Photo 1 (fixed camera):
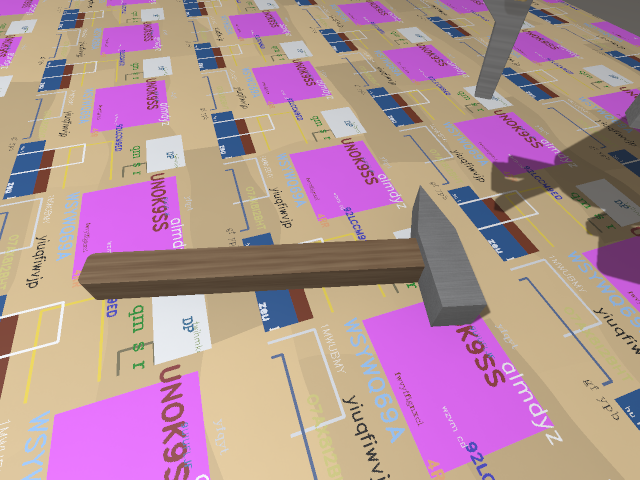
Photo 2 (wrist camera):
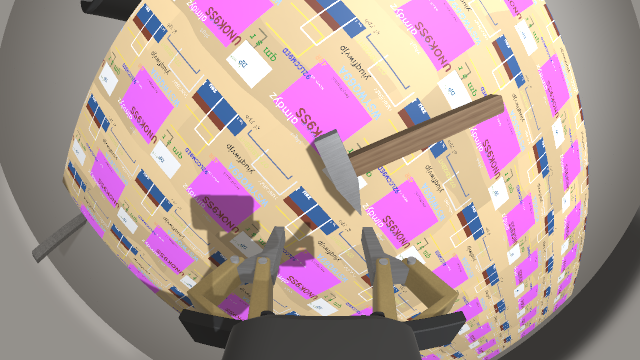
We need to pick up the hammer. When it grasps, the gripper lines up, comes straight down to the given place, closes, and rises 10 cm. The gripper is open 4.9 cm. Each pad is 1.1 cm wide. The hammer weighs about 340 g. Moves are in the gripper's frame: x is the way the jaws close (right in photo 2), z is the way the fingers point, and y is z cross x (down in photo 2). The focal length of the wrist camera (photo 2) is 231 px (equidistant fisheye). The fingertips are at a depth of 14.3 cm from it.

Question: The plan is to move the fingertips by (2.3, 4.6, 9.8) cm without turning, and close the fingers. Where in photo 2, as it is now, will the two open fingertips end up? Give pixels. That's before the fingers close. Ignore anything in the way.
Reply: (321, 218) and (365, 217)

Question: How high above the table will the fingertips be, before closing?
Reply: 1.1 cm

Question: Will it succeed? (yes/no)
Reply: no
